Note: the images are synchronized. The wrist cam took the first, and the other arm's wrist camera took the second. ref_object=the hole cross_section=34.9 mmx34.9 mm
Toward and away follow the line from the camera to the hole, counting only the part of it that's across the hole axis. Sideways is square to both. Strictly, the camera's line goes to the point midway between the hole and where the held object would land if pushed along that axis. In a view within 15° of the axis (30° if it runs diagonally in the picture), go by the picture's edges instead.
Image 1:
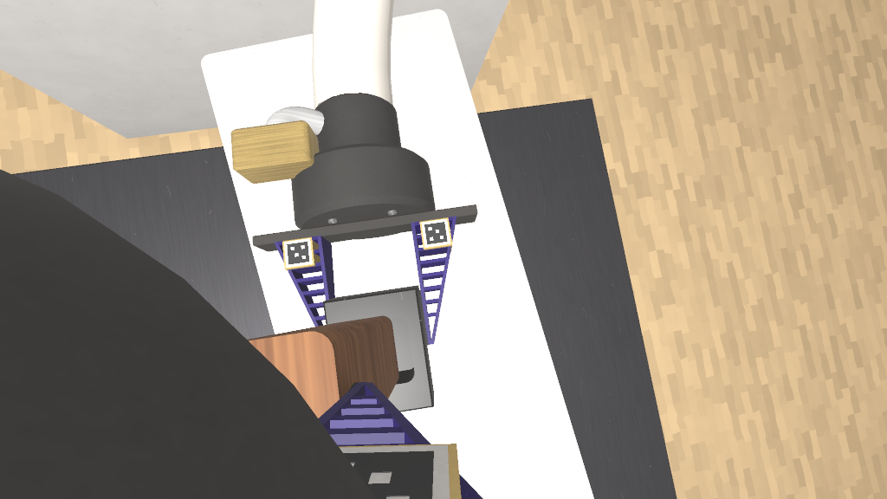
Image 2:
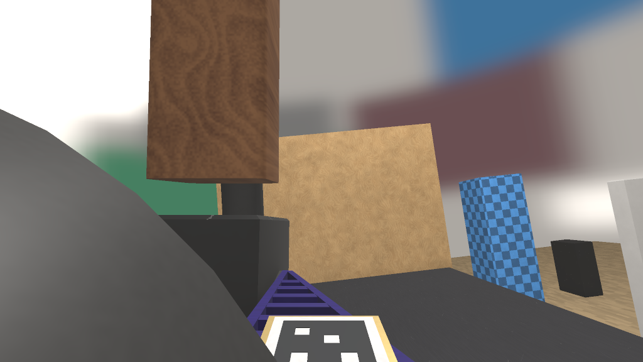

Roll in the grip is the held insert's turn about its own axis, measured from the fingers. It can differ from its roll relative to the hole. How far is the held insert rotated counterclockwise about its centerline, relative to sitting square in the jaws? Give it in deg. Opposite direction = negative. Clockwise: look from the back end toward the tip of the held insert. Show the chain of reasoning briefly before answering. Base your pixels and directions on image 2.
Across its tip, its midline runs from (170, 181) to (273, 181)
Square in the fingers, that would run from (173, 181) to (271, 180)
So it's rolled about 7° counterclockwise
Final answer: 7

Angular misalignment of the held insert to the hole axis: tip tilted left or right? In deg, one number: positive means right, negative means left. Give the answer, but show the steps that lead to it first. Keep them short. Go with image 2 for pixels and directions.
Tip at (221, 181)
50 mm back along its center line: (224, 35)
If it were straight, that would be at (228, 42)
The difference has a component of 4.9 px left
At about 3.05 px/mm, that's 4.9 / 3.05 = 1.6 mm
Its back end leans asin(1.6 / 50) = 2° that way, so its tip points right
Final answer: 2

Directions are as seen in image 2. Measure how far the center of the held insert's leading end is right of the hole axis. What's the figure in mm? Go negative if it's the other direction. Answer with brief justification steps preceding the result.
Tip at (221, 181), hole at (204, 217)
Gap along the axis ≈ 11.9 mm
Pushed straight in, it lands at (220, 217)
Its miss has a component of 16.1 px right
Scale that way ≈ 3.19 px/mm
Offset = 16.1 / 3.19 = 5.0 mm
Final answer: 5.0

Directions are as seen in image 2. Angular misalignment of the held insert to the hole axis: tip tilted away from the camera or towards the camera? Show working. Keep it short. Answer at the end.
Tip at (221, 181)
50 mm back along its center line: (224, 35)
If it were straight, that would be at (228, 42)
The difference has a component of 7.0 px towards the camera
At about 1.65 px/mm, that's 7.0 / 1.65 = 4.2 mm
Its back end leans asin(4.2 / 50) = 5° that way, so its tip points away from the camera
Final answer: Away

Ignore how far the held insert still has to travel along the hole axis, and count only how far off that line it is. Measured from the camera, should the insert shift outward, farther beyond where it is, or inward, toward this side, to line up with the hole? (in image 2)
Outward
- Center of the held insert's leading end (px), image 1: (361, 354)
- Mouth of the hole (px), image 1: (378, 353)
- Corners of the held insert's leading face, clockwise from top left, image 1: (323, 324), (391, 314), (400, 384), (331, 395)
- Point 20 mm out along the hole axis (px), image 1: (372, 362)
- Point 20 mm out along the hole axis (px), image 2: (207, 159)
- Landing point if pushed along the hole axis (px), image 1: (365, 349)
